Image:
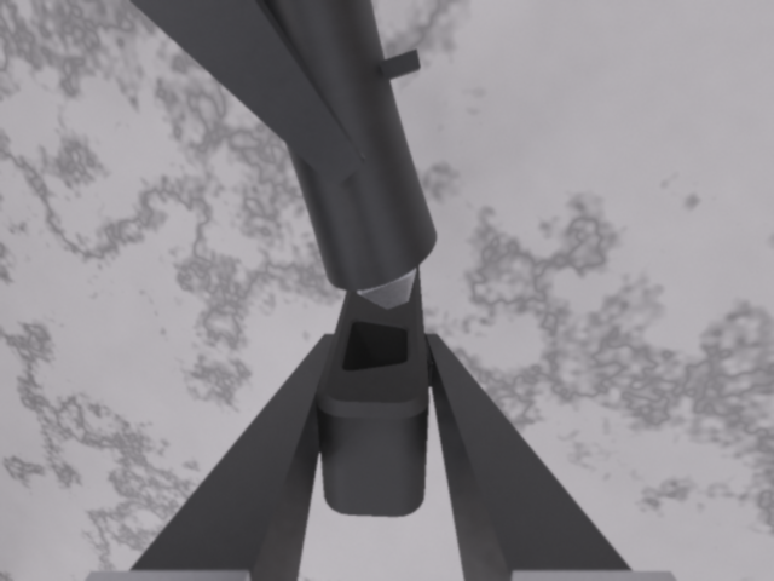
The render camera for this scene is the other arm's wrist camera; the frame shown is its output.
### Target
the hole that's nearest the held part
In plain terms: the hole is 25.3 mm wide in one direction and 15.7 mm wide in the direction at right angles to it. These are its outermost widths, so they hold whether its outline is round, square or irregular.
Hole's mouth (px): [377, 342]
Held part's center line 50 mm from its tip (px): [336, 103]
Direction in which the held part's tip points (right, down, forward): [0.29, 0.88, 0.39]
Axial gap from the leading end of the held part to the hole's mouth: 8.4 mm
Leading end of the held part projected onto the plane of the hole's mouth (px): [396, 326]

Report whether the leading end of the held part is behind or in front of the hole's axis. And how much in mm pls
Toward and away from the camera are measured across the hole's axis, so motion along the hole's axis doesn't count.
Behind, 8.5 mm

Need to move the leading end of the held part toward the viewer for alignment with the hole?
Yes

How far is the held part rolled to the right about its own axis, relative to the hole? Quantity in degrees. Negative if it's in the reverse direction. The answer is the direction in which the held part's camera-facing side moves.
0
